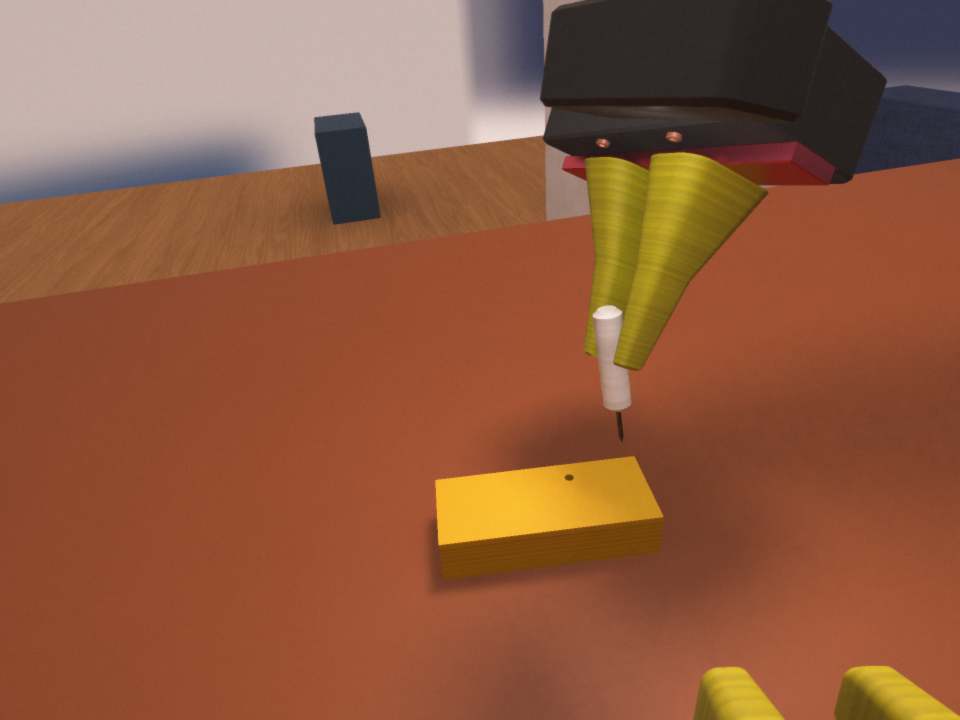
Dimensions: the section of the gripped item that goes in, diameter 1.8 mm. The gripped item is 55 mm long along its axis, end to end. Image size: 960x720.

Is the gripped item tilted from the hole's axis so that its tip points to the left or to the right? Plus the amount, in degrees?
8° right
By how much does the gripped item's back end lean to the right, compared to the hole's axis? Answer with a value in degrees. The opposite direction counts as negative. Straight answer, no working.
-8
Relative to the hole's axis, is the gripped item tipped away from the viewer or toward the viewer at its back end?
Away
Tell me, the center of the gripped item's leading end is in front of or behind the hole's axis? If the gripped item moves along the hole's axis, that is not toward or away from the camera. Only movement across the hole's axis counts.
Behind
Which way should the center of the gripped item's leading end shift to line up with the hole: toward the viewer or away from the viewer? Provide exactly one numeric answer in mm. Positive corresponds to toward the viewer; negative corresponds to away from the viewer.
8
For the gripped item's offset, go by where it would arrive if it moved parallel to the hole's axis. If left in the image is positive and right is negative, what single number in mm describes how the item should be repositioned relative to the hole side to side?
+20 mm
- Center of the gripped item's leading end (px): (621, 442)
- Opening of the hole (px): (569, 477)
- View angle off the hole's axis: 47°
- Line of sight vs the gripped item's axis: 59°
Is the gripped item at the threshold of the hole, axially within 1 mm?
No
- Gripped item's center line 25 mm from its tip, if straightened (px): (625, 389)
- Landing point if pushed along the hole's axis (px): (620, 467)
